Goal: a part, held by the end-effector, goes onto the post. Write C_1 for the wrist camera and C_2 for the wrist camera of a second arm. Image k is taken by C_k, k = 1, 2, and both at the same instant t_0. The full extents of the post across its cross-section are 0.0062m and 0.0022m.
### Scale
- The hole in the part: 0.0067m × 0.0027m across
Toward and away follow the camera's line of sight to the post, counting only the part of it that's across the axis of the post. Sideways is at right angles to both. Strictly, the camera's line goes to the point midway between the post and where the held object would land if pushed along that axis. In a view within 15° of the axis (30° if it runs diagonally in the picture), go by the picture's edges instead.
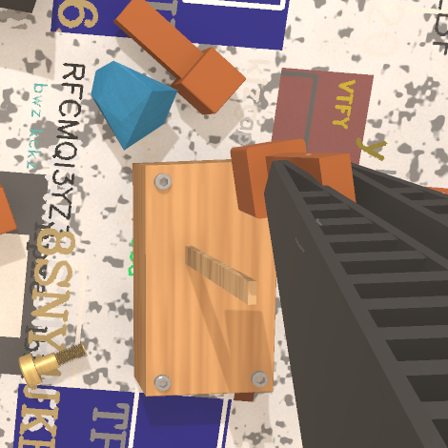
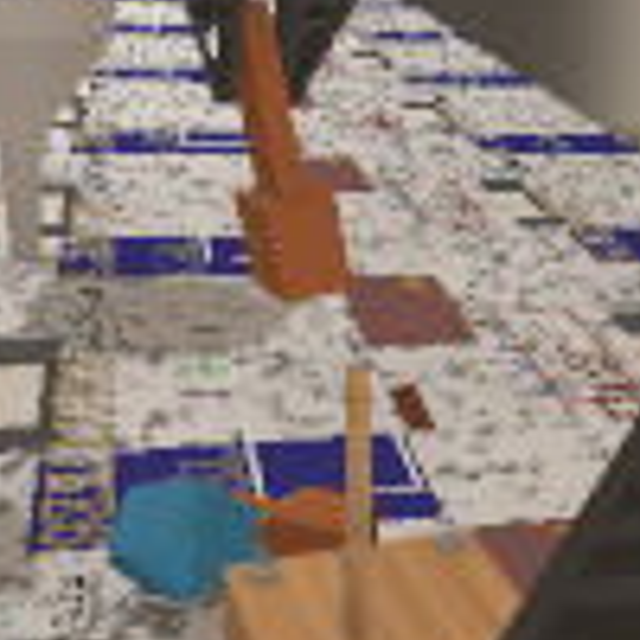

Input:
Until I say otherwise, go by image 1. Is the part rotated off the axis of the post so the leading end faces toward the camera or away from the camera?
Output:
Away
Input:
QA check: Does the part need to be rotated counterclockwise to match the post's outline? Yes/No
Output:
No
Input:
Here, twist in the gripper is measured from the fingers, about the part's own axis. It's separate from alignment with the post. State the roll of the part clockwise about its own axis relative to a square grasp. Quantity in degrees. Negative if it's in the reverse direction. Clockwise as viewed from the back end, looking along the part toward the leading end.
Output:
-8
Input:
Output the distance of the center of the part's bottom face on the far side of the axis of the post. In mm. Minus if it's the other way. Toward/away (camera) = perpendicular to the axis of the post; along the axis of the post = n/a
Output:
-12.5
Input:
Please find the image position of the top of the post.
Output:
(252, 293)
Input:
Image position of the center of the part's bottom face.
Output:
(259, 176)
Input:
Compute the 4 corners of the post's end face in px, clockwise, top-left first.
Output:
(248, 281), (256, 281), (256, 304), (247, 304)
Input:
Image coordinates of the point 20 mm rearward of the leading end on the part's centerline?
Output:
(285, 180)
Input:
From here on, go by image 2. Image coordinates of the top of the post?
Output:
(358, 370)
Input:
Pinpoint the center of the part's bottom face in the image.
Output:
(303, 285)
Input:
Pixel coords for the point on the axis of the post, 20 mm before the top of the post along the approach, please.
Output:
(360, 239)
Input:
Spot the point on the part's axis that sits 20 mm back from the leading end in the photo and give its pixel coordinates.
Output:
(277, 168)
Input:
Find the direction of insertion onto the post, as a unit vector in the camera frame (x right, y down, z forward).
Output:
[-0.08, 0.94, 0.32]
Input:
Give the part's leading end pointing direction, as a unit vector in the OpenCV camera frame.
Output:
[0.11, 0.92, 0.38]
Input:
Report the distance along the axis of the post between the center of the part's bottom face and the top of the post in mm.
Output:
3.5 mm
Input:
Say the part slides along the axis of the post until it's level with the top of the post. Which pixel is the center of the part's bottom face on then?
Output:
(303, 305)
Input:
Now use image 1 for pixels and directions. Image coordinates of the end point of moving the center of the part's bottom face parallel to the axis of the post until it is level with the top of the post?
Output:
(252, 174)
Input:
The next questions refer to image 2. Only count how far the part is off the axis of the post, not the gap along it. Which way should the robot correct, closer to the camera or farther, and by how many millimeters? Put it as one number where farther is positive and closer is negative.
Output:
-29.4 mm
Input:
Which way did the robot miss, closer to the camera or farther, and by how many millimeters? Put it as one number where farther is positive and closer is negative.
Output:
+29.4 mm
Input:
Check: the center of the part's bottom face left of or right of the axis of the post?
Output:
Left
